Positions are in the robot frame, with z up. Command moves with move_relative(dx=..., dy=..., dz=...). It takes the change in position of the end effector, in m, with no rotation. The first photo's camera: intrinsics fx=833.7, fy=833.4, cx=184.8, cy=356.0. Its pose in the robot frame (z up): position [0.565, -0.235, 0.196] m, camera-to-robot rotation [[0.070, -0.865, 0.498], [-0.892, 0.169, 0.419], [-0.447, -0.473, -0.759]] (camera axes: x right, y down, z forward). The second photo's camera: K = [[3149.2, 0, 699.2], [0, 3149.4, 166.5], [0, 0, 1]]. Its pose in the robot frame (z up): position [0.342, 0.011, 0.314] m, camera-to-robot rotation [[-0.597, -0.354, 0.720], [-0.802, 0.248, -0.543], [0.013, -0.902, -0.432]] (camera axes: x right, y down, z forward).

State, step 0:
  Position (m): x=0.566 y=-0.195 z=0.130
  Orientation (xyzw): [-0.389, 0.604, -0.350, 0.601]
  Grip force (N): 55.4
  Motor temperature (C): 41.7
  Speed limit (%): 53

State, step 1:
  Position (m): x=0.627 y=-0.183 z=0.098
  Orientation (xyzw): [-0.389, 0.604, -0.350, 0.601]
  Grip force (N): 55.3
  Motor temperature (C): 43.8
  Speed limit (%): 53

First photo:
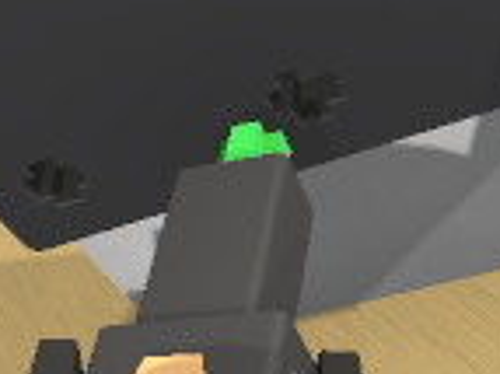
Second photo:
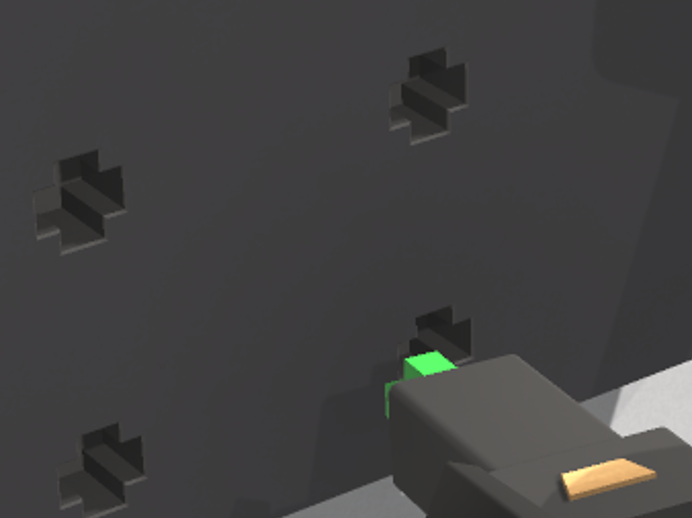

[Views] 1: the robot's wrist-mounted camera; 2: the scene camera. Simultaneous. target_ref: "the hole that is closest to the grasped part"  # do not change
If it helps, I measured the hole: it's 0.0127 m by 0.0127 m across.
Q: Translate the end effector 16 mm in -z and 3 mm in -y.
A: move_relative(dx=0.000, dy=-0.003, dz=-0.016)

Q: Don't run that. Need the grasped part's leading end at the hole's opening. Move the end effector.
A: move_relative(dx=0.010, dy=-0.009, dz=-0.001)

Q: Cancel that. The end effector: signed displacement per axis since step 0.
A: x=0.061 y=0.012 z=-0.032
